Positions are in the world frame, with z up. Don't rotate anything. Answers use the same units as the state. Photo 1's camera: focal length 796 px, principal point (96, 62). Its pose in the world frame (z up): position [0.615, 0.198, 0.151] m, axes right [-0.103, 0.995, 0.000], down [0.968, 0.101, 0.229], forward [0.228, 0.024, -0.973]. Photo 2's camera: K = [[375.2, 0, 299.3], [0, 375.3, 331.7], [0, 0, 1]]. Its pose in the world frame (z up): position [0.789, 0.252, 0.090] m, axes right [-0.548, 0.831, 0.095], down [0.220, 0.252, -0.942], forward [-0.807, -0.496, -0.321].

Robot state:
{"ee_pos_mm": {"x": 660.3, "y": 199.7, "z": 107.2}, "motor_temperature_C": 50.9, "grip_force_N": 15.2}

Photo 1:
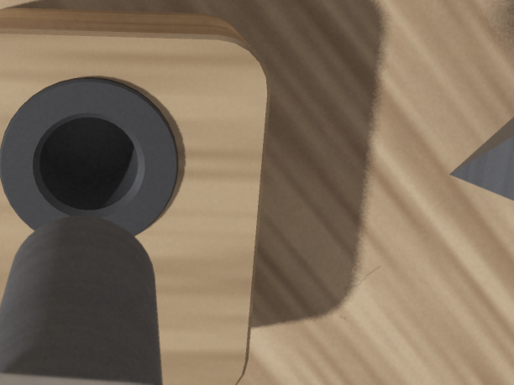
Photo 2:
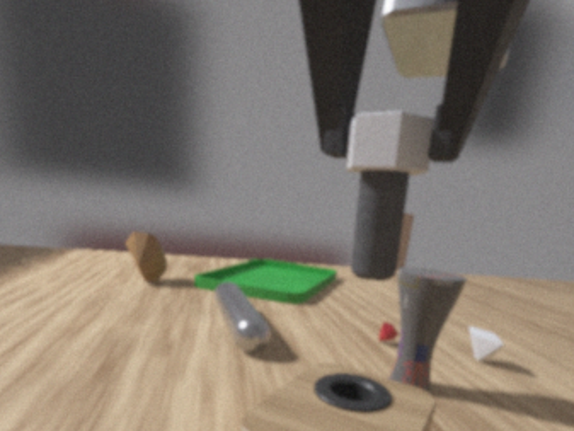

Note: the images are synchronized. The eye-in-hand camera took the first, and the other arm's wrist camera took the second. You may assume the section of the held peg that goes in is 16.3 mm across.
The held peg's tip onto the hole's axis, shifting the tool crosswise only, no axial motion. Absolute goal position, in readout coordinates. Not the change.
{"x": 663.9, "y": 200.3, "z": 107.2}
